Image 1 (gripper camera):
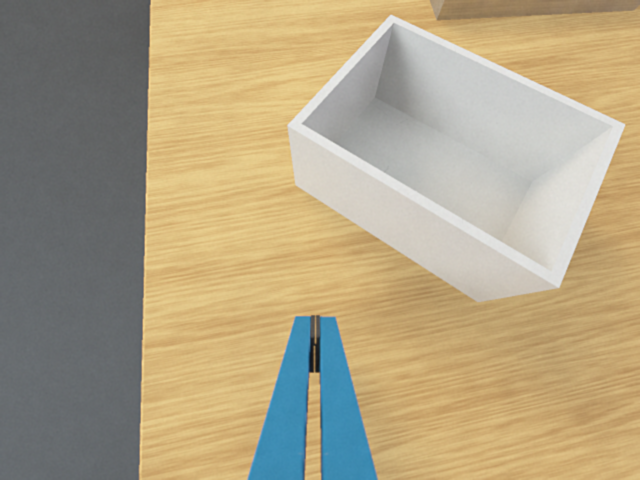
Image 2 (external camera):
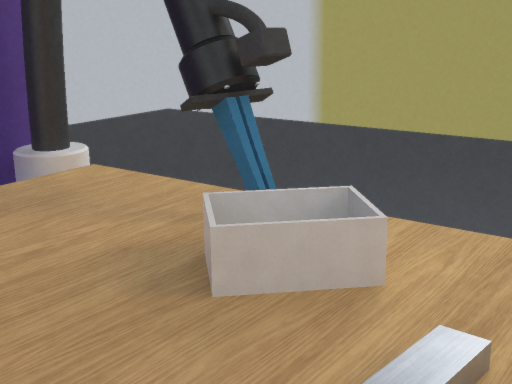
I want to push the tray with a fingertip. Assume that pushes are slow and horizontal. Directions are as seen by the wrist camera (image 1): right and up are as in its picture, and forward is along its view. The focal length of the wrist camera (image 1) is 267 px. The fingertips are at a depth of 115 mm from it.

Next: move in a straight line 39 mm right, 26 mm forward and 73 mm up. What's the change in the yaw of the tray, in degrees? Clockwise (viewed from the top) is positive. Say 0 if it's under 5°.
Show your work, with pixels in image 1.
The push goes from (315, 330) to (390, 175).
In image 1, it goes mostly up.
The center of mass is at (430, 166). Projected to the push's height, it's at (427, 170).
The push's line passes left of the center of mass.
Pushing up, left of the center of mass, turns it clockwise.
Answer: 14

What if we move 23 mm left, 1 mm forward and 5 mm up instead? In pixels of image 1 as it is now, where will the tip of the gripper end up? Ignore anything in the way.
(262, 318)
